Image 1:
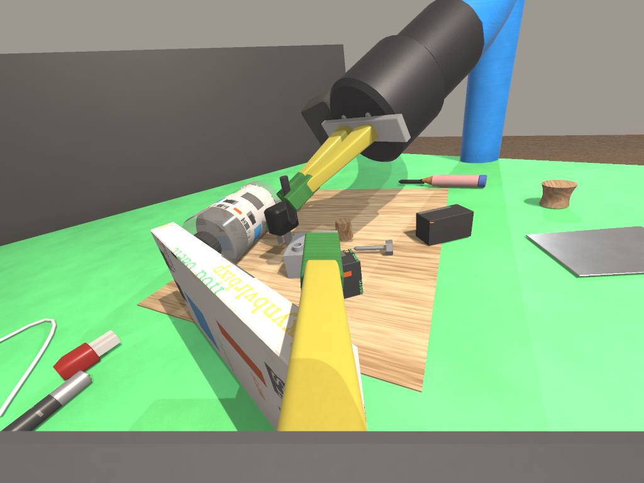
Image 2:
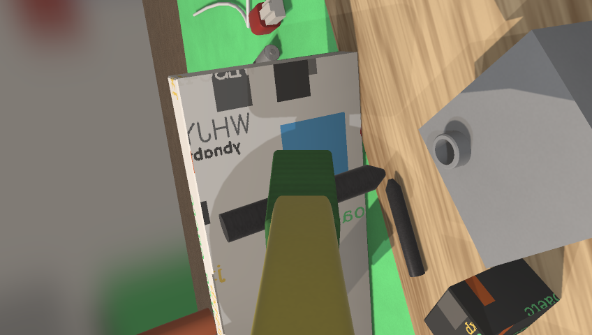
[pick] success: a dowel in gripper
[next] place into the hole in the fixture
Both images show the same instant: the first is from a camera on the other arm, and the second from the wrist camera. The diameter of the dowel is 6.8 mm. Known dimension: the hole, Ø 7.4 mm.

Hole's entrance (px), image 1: (297,244)
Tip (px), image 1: (293,223)
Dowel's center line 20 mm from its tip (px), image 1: (289,203)
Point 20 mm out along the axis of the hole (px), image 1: (293,225)
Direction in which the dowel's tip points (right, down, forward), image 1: [0.13, 0.83, 0.54]
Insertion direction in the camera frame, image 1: [0.14, 0.88, 0.45]
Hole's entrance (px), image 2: (444,152)
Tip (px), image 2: (383,172)
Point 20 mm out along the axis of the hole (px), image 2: (386,168)
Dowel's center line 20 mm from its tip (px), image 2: (314,196)
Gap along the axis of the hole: 21.2 mm
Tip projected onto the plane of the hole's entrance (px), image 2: (445,154)
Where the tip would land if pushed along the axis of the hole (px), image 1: (298,244)
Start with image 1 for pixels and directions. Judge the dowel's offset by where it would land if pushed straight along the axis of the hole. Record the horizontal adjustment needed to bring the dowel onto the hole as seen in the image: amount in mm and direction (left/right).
0.7 mm left
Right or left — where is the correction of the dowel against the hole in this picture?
Left
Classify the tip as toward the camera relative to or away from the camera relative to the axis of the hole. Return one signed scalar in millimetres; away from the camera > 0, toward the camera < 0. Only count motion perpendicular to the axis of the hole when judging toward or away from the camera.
-0.4
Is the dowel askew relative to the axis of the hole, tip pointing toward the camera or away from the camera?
Away
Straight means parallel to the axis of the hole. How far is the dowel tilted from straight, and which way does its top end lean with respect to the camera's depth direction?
6 degrees, top end toward the camera
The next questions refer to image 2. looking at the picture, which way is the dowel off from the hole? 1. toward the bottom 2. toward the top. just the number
1
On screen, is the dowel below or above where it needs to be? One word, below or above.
below
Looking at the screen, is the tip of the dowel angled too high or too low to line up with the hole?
Too high
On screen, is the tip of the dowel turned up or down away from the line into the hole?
up
